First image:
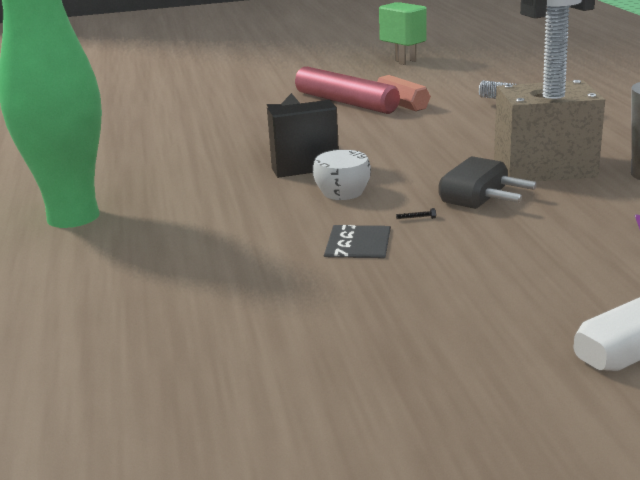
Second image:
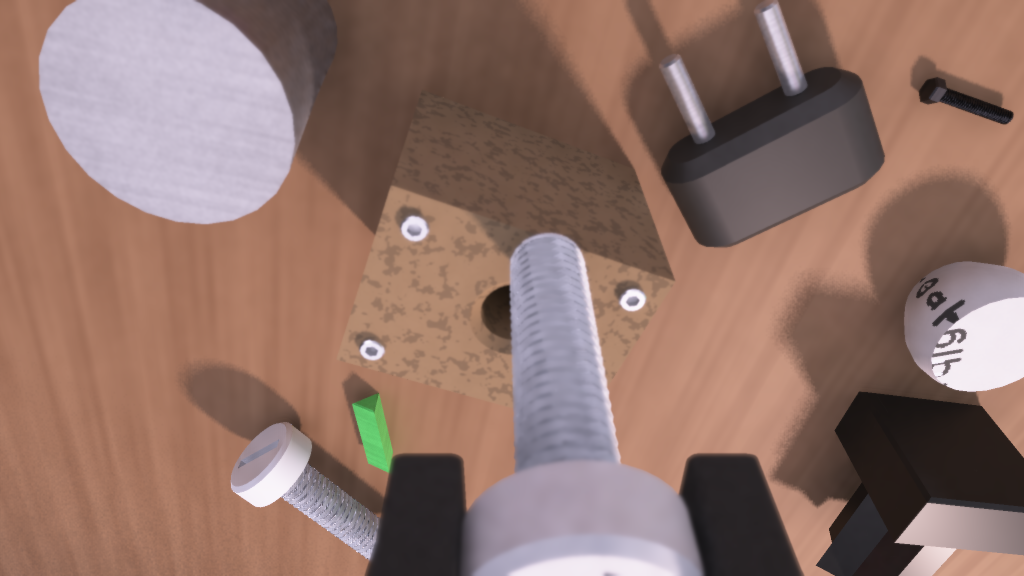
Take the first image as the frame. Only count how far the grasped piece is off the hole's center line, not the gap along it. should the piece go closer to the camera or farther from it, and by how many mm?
farther from the camera, 14 mm
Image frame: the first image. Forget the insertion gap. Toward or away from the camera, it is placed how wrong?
Too much toward the camera
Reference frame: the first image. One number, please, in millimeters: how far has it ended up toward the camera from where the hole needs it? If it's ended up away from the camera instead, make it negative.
+14 mm
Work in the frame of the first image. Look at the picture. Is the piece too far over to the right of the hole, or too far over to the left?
right
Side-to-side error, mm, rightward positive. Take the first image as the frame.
5 mm
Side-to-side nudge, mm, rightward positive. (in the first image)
-5 mm
